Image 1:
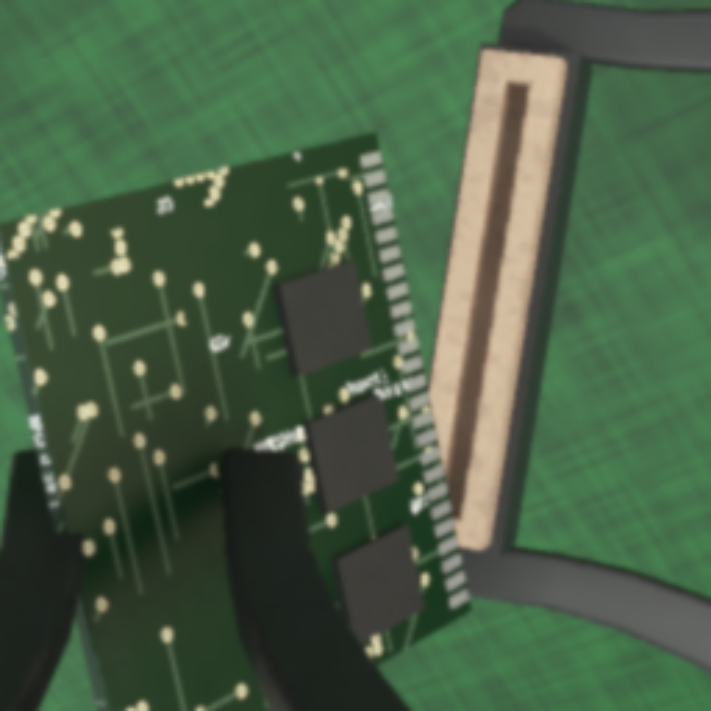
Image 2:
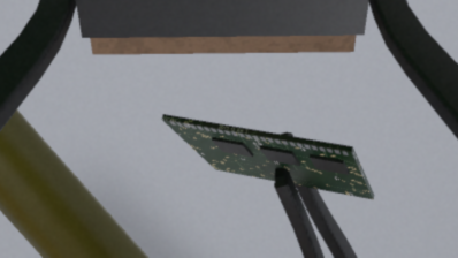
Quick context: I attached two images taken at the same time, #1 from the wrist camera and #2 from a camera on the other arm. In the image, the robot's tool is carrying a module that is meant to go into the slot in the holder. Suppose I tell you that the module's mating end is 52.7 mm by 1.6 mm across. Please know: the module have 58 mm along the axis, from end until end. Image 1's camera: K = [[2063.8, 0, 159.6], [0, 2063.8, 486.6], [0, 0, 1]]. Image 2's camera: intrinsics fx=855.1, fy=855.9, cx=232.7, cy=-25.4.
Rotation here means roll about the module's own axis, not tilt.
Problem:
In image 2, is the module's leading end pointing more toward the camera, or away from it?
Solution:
toward
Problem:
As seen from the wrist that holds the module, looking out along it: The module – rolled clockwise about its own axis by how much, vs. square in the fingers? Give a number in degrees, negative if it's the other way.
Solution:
-16.5
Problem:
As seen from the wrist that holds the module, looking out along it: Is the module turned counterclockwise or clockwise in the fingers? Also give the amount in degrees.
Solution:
counterclockwise, 16.5°
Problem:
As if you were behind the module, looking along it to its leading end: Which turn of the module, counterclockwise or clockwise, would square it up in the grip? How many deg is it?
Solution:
clockwise, 16.5°
